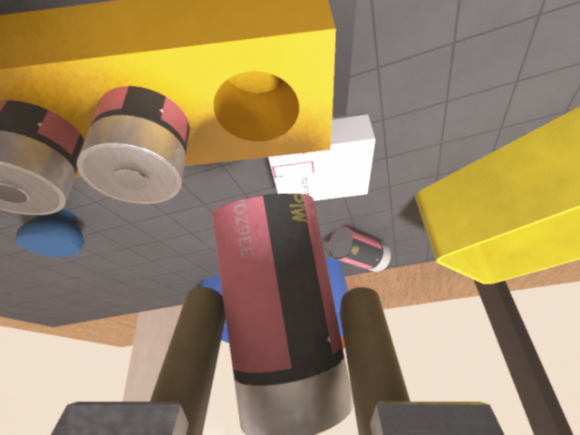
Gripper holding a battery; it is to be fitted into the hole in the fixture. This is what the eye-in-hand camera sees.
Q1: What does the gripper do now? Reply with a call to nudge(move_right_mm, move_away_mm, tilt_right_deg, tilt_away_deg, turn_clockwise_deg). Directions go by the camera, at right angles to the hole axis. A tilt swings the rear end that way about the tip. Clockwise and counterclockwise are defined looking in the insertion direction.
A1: nudge(-1.6, -2.1, -8, -20, 0)

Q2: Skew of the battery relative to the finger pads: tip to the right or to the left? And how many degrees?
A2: Left, 10 deg
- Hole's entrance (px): [257, 110]
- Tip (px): [263, 207]
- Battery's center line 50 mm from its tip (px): [290, 370]
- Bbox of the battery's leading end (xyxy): [211, 191, 313, 219]
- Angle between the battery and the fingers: 45 deg
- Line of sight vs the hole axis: 40 deg
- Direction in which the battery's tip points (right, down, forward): [-0.17, -0.97, 0.18]
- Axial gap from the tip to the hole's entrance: 44 mm
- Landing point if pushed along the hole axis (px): [261, 114]
